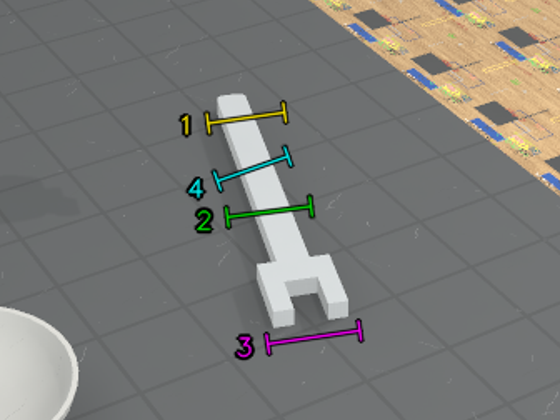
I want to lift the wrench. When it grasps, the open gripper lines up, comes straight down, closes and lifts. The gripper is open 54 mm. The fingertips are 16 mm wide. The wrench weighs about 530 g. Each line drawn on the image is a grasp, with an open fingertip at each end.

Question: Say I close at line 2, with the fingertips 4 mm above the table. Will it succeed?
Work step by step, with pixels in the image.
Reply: Open fingertips: (227, 217) and (310, 206)
Way in: clear.
The fingers overlap it by 8 mm from their tips.
Width at the pads: 20 mm
Once gripped, the pads press on it head-on.
Weight: about 530 g
Center of mass: (270, 208), 2 mm horizontally from the middle of where it's gripped
The pads can hold that.
Answer: Yes.
